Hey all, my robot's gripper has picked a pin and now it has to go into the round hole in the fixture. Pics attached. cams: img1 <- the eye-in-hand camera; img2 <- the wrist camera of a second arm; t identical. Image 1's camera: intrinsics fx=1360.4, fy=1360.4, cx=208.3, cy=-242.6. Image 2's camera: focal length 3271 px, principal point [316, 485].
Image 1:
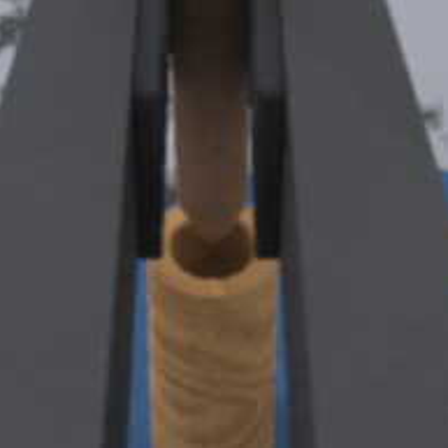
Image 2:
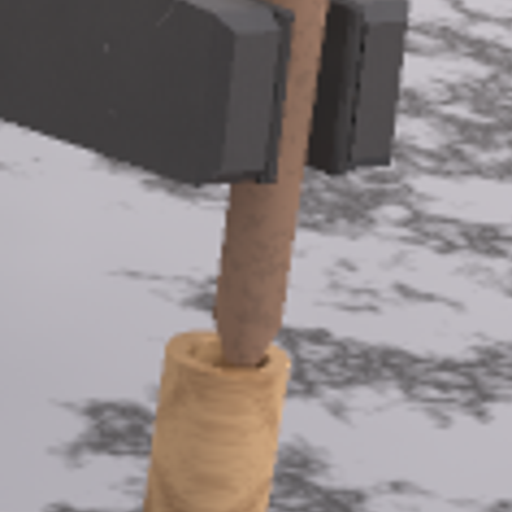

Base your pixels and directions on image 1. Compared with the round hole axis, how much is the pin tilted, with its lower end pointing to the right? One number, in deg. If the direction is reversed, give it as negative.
+0.9
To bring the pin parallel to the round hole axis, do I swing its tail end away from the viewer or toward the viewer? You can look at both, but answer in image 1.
Away
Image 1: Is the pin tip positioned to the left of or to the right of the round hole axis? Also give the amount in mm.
0 mm
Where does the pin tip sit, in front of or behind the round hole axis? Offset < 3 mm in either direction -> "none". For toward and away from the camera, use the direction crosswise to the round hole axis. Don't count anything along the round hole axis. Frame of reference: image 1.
none
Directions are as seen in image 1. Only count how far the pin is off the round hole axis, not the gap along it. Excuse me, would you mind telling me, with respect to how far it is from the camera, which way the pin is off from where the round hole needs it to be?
Too far from the camera
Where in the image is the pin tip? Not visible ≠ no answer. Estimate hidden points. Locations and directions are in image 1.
[213, 227]
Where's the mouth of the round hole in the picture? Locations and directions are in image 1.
[212, 245]
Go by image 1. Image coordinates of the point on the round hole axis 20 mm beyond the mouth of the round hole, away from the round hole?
[213, 81]
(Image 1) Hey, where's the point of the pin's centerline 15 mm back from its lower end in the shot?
[210, 110]
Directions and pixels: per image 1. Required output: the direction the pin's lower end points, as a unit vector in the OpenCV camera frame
[0.02, 0.89, 0.45]
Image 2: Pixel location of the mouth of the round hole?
[228, 353]
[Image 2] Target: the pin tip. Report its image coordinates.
[241, 360]
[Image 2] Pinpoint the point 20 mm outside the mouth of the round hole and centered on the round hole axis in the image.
[255, 169]
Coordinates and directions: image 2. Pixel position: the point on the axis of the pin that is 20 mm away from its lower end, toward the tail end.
[267, 172]
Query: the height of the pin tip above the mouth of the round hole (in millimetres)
0
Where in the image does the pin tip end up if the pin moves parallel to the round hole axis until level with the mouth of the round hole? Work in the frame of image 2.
[241, 362]
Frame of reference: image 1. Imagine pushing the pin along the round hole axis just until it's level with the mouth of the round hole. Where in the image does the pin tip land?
[213, 228]
